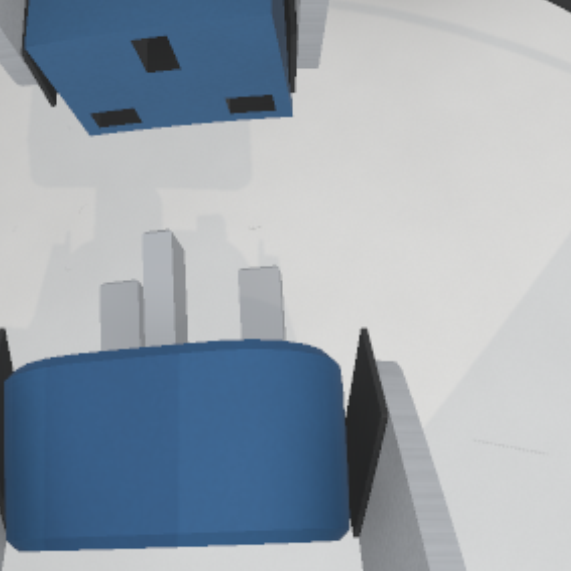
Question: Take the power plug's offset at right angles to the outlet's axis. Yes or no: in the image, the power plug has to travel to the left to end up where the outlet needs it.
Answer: Yes

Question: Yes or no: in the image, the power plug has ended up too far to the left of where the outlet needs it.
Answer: No

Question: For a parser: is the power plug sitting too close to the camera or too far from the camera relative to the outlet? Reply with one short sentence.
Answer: It is too far from the camera.

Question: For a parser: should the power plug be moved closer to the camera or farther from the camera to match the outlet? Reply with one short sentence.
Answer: It should be moved closer to the camera.

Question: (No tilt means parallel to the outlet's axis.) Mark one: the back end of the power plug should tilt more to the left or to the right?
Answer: left

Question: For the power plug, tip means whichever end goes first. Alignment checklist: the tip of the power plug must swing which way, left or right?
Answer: right
